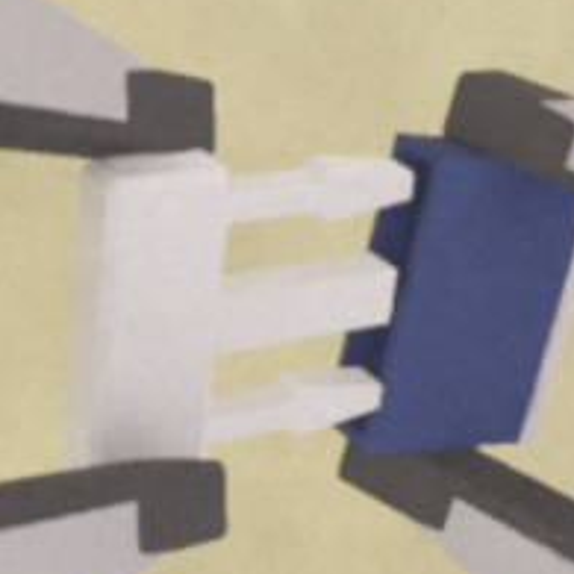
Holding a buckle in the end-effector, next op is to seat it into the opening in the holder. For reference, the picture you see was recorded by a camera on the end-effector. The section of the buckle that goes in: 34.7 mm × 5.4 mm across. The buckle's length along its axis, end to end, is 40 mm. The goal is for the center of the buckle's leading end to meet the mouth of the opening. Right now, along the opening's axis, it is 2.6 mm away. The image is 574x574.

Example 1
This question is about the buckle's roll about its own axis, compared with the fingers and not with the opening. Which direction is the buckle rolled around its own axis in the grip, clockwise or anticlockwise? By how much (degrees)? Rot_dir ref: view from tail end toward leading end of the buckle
Clockwise, 25°

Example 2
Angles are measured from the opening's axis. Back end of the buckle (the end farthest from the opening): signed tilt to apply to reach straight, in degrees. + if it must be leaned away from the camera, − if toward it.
-3°

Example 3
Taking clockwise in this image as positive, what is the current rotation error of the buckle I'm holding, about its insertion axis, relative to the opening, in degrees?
+2°

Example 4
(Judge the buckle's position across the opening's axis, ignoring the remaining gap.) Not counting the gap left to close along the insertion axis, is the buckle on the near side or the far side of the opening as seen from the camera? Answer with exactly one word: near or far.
near

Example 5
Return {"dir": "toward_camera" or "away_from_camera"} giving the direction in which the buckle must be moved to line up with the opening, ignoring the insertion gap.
{"dir": "away_from_camera"}
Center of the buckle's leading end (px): (381, 286)
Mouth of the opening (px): (381, 294)
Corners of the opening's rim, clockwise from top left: (399, 147), (434, 164), (362, 438), (332, 414)
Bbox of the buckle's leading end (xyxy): [352, 157, 413, 410]
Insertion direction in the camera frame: [0.83, 0.03, 0.55]
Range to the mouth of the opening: 18.6 cm
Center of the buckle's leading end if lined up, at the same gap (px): (364, 294)
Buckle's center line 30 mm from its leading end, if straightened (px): (168, 284)
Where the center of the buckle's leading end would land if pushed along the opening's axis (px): (398, 286)
